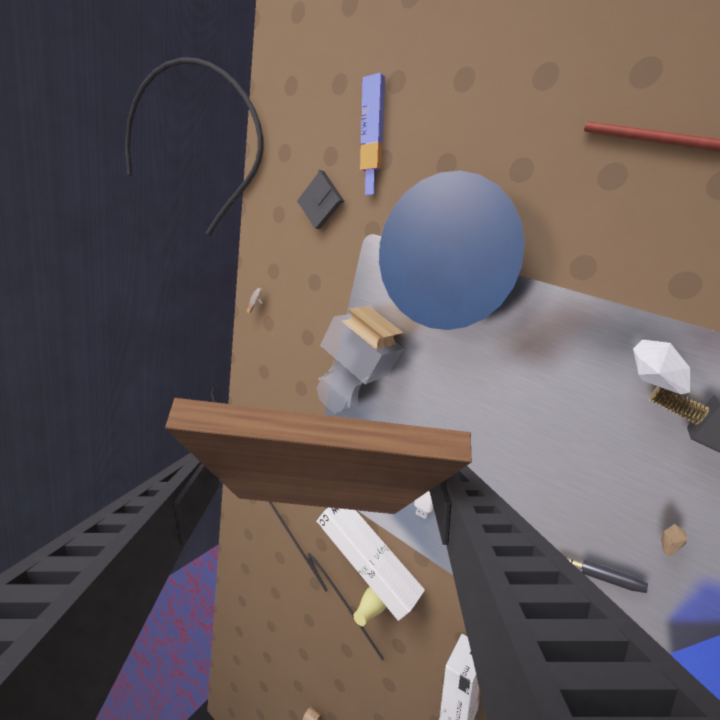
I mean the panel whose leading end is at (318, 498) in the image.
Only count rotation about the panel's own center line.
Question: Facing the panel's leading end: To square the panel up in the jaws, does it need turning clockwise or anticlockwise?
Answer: Clockwise
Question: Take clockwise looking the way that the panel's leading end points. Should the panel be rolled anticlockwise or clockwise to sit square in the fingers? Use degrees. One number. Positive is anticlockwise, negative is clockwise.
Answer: +5
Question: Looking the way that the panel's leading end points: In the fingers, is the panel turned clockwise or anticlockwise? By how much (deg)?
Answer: Clockwise, 5 degrees
